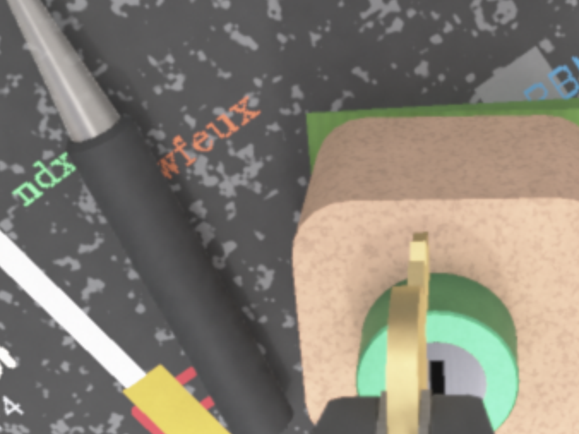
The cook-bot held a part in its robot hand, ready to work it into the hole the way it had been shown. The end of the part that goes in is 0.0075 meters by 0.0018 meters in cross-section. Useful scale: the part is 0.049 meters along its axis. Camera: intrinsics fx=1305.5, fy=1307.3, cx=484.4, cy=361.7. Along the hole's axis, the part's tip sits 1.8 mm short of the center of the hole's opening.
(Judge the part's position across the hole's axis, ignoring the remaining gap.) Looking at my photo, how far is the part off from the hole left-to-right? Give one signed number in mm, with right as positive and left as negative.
-3 mm

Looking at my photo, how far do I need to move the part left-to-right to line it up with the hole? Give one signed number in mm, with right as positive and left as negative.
+3 mm

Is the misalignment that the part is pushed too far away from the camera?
No

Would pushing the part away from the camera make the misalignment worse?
No

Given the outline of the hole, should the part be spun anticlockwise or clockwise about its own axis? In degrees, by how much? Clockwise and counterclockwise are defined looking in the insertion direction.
0.0 deg
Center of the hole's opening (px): (437, 384)
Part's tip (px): (421, 240)
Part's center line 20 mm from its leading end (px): (415, 315)
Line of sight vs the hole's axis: 31.4 deg
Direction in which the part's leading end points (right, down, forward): [-0.01, -0.51, 0.86]
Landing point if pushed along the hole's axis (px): (421, 234)
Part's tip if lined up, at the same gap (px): (437, 391)
